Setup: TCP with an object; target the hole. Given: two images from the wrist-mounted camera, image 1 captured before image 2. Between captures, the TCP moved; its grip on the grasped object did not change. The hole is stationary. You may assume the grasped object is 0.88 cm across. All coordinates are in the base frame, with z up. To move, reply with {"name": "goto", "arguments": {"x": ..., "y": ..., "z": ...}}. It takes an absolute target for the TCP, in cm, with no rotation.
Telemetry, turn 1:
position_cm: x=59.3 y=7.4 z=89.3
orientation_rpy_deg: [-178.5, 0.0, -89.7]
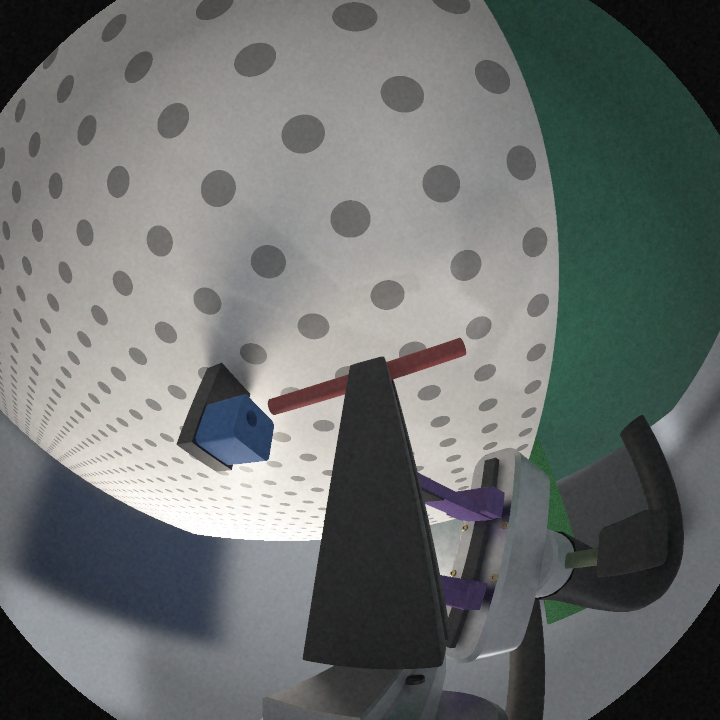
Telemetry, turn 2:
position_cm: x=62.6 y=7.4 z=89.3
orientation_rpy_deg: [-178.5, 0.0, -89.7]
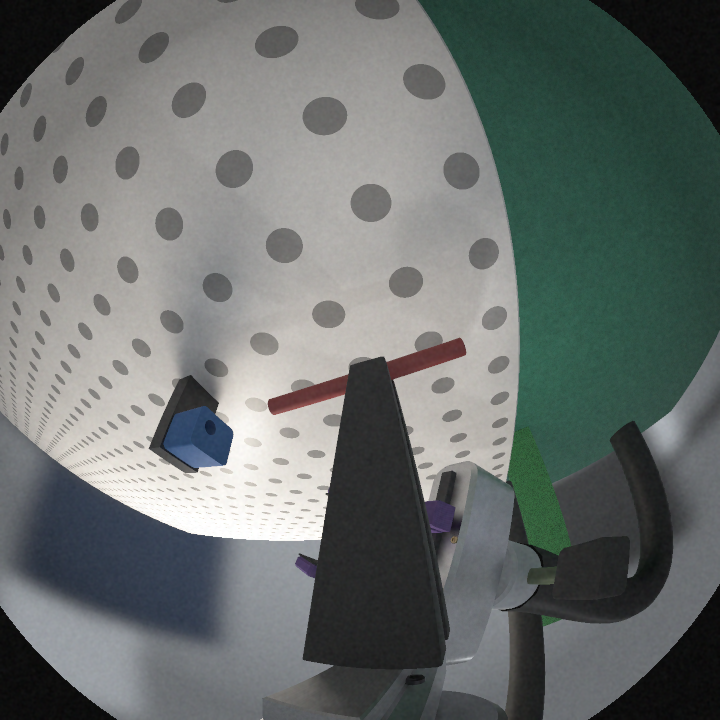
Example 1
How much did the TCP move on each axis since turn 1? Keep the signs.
x=3.3 y=0.0 z=0.0
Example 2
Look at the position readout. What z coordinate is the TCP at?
89.3
